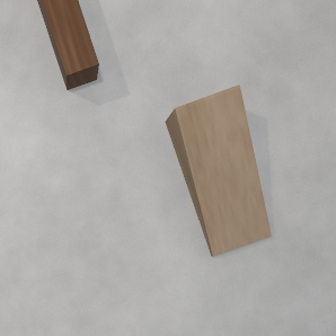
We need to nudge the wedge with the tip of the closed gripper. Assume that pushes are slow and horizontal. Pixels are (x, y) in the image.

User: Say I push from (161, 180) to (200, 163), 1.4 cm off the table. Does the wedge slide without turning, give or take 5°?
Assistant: Yes.

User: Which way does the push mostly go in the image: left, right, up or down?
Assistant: right
